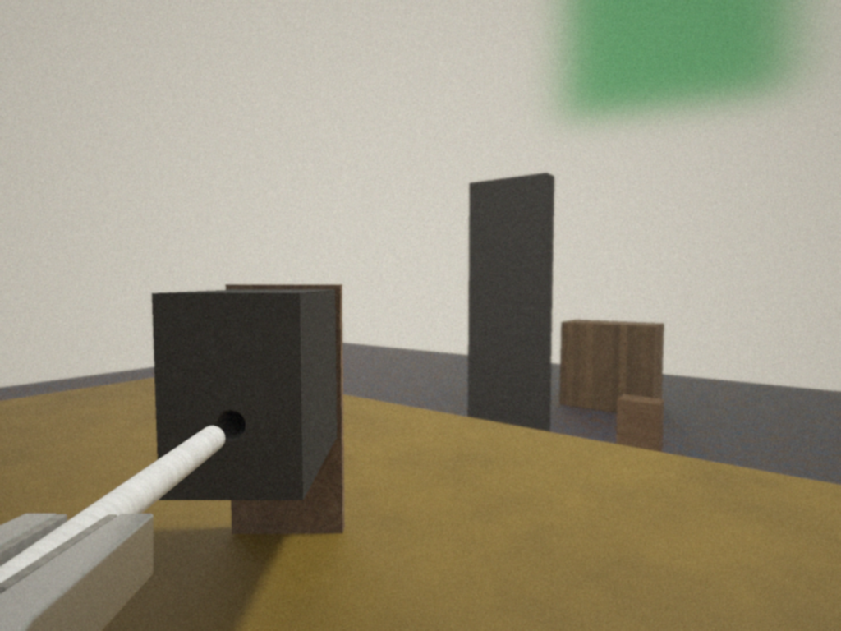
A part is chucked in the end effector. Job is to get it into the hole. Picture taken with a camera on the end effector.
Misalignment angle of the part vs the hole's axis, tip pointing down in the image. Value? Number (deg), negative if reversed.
0
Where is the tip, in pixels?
(212, 438)
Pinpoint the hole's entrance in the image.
(230, 425)
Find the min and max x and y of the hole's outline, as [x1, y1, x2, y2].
[216, 411, 245, 439]
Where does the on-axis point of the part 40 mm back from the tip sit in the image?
(127, 502)
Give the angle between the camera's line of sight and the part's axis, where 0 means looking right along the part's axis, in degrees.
28°
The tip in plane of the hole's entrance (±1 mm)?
no
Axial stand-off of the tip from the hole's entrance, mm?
11 mm
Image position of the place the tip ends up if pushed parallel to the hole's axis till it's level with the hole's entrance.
(228, 426)
